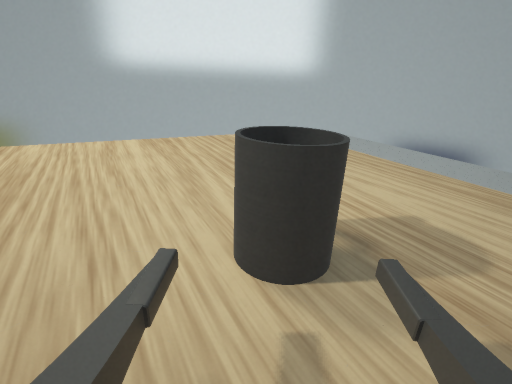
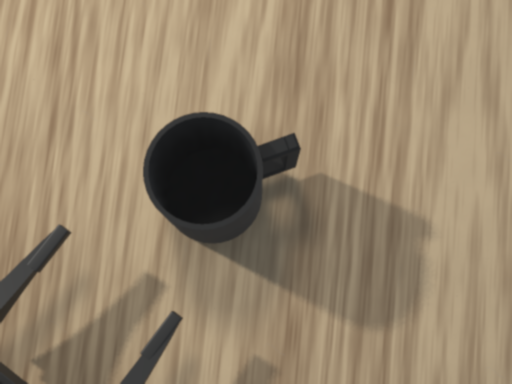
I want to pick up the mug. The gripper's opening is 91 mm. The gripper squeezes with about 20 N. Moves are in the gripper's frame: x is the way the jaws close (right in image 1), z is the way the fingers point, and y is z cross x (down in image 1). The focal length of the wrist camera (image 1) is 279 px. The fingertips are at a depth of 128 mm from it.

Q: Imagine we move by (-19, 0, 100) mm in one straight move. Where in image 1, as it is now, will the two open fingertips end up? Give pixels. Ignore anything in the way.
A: (190, 183) and (304, 188)

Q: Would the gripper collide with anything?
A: Yes

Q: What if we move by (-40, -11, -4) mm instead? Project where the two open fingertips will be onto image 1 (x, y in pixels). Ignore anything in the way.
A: (83, 237) and (291, 247)

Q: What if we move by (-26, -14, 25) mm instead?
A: (140, 206) and (314, 214)

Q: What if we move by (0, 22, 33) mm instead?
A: (196, 256) and (348, 264)

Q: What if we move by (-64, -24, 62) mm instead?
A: (104, 164) and (246, 170)
